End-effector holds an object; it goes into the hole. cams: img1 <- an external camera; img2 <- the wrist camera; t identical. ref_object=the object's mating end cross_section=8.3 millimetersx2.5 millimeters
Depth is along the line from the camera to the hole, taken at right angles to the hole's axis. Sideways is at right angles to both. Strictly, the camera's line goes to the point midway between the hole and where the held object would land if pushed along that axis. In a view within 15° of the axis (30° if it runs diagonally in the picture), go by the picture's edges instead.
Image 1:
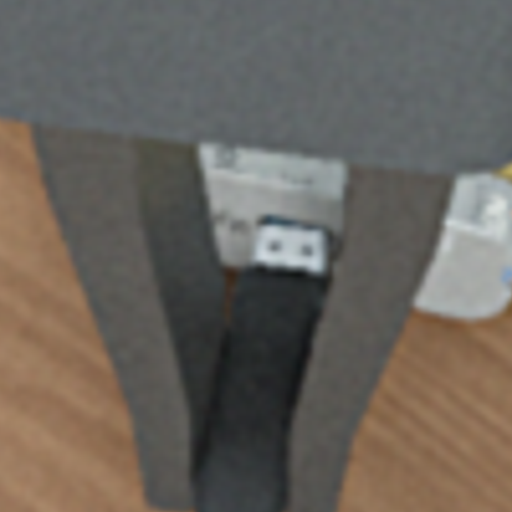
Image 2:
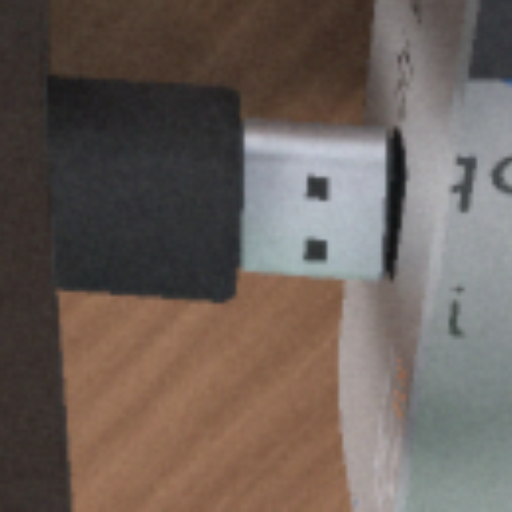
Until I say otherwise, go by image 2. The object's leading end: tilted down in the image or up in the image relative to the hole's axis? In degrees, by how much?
4 deg down
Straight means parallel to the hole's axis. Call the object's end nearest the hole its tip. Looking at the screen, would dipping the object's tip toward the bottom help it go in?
No
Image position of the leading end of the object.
(387, 205)
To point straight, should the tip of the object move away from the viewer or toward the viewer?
away
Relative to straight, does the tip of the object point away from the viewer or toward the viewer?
toward
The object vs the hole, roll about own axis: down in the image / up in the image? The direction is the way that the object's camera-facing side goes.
up
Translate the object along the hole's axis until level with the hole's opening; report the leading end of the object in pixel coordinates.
(394, 205)
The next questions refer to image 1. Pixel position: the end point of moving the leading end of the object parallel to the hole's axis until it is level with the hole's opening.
(295, 231)
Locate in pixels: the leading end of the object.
(295, 233)
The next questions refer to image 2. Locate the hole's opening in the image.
(394, 205)
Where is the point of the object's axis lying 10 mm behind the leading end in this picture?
(175, 190)
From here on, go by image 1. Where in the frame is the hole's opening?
(295, 231)
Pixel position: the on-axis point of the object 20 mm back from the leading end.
(266, 371)
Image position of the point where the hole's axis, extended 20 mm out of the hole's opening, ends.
(264, 353)
